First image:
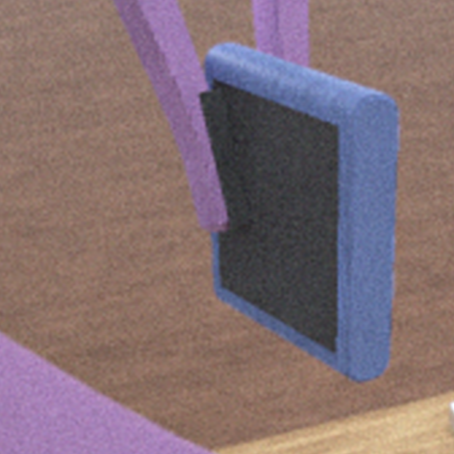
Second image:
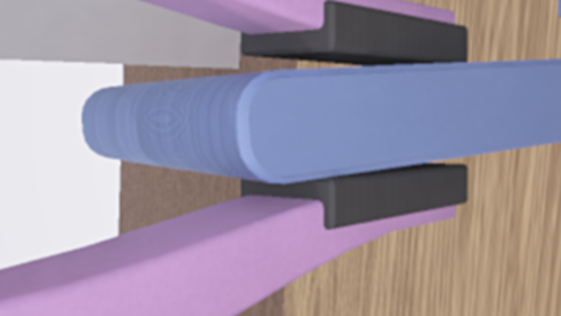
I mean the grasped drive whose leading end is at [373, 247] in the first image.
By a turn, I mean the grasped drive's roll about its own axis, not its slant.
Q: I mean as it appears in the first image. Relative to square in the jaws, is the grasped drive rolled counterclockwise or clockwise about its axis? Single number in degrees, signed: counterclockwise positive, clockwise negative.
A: -4
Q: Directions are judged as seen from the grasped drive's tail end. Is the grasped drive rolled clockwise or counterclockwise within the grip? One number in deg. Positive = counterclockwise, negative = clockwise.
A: 4
